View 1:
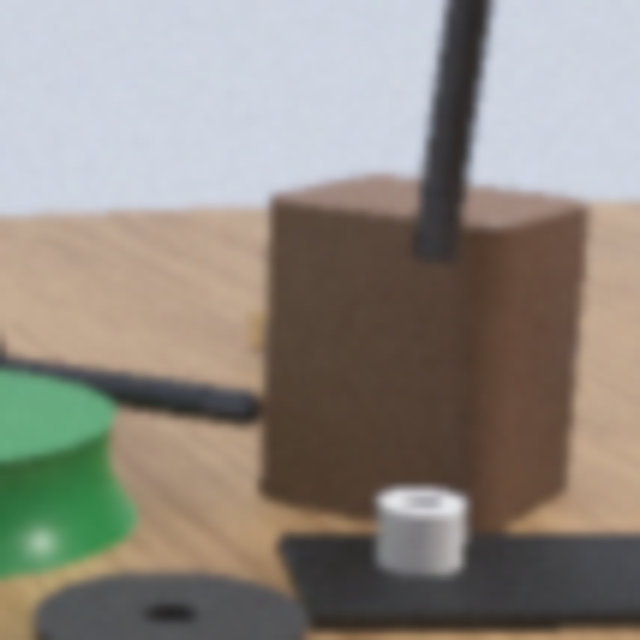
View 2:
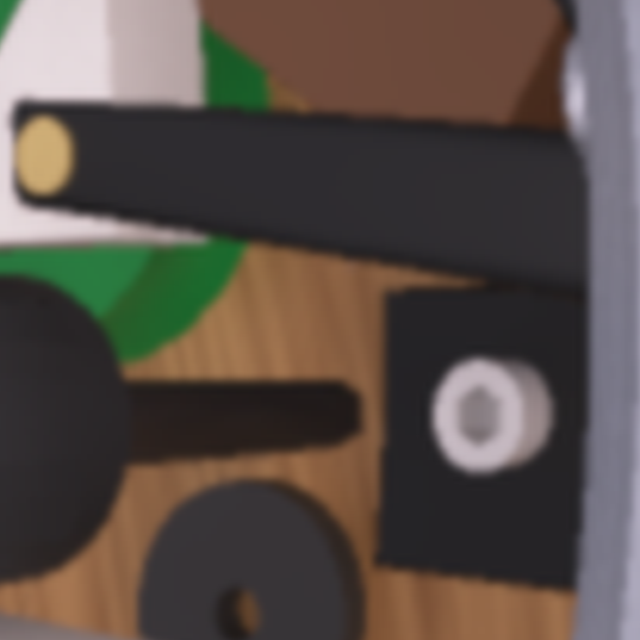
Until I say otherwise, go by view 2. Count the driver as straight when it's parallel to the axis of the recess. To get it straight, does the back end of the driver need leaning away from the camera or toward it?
Away from the camera
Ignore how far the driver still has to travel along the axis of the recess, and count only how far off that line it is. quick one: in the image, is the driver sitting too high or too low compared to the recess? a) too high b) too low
a
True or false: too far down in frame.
False
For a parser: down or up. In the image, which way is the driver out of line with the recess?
up
